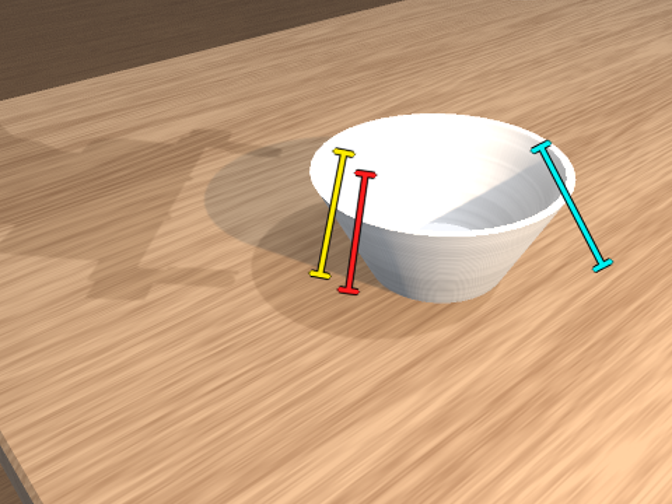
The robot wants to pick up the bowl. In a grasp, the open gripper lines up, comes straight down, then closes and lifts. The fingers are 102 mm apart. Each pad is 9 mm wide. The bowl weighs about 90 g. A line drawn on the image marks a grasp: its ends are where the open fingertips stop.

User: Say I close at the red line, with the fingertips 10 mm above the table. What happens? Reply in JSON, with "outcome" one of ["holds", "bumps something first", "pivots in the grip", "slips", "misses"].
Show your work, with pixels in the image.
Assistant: Open fingertips: [348, 290] and [365, 174]
Way in: a finger hits the bowl at [341, 211].
Answer: {"outcome": "bumps something first"}
